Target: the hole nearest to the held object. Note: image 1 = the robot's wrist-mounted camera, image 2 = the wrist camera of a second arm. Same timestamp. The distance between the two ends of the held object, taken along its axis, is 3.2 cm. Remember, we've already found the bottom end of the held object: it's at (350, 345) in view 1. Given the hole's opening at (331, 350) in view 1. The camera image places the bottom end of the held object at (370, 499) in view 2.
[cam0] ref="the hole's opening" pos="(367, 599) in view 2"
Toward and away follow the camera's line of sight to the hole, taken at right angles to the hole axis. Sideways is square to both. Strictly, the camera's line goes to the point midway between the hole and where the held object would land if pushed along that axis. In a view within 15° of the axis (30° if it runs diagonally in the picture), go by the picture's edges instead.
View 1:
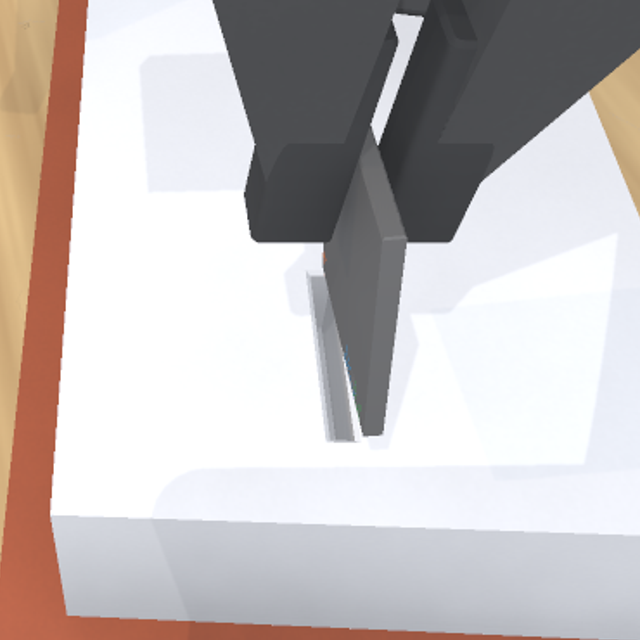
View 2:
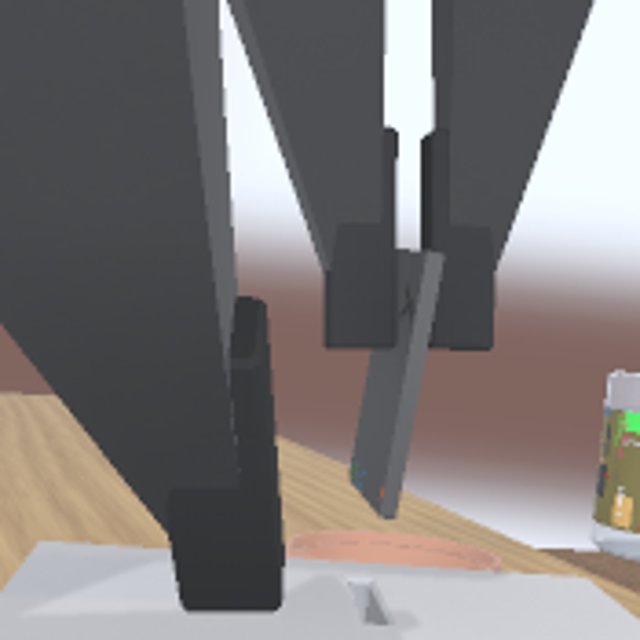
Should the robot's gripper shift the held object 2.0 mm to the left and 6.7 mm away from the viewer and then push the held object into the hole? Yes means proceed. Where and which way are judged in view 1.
No. Swing the held object's top 5.2 deg to the right, pivoting on its lower end. Turn it 4.1 deg clockwise, as seen from its top. Then make that move, and push it straight in.
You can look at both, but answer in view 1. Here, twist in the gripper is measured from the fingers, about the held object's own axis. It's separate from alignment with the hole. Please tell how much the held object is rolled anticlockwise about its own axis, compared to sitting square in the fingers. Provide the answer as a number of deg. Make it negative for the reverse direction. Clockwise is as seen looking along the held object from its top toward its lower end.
-0.4
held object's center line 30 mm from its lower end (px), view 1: (364, 158)
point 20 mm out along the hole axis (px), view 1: (353, 252)
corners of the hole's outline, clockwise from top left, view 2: (347, 577), (369, 578), (391, 624), (366, 622)
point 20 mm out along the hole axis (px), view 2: (382, 438)
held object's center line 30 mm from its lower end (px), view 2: (412, 266)
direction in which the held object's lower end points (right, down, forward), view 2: [-0.18, 0.96, 0.20]
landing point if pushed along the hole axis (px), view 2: (362, 587)
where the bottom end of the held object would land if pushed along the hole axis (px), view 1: (337, 398)
